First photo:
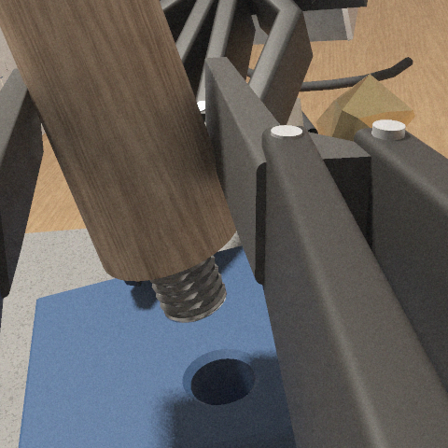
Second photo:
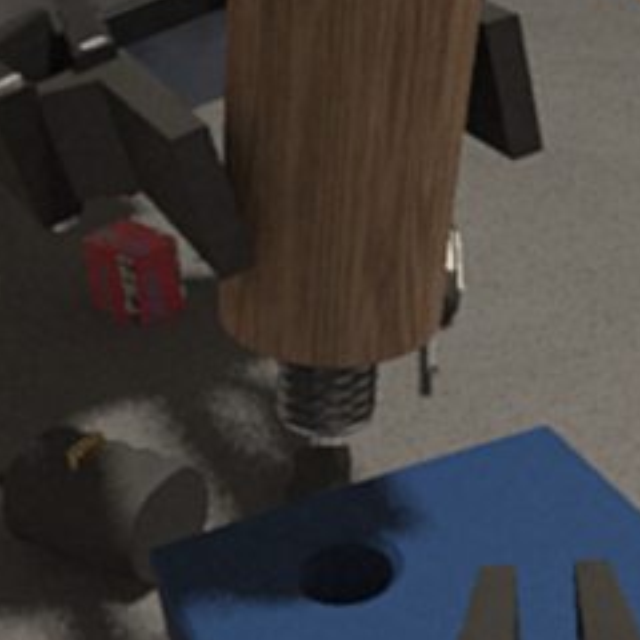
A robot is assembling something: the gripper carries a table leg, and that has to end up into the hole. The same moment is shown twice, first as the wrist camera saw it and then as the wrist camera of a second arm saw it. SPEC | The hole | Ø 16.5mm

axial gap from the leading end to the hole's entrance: 26.5 mm
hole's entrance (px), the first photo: [221, 375]
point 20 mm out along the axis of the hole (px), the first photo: [203, 309]
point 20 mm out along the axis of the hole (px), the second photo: [335, 467]
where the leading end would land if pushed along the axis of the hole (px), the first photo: [220, 393]

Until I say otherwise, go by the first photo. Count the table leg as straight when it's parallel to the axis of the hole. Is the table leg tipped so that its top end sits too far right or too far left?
left

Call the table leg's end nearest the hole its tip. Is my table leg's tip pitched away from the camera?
No.

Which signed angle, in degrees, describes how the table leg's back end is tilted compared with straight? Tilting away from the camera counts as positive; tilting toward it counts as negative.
+3.0°
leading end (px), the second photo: [325, 411]
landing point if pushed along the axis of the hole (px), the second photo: [337, 543]

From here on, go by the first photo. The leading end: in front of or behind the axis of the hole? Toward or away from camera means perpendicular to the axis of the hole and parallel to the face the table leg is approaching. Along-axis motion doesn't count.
in front

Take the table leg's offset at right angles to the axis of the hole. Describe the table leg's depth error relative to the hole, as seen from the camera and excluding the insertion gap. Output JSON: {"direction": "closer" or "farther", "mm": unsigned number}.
{"direction": "closer", "mm": 6.1}
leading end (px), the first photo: [195, 302]
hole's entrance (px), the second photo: [344, 566]
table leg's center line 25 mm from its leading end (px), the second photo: [333, 267]

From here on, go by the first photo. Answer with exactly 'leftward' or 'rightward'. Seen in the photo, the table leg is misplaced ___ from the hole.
leftward

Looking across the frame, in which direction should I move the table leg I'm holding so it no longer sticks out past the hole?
To the right.

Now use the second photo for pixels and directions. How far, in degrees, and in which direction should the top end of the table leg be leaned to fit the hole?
6.4° to the left

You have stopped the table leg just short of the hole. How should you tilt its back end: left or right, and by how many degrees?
Left, 6.4°
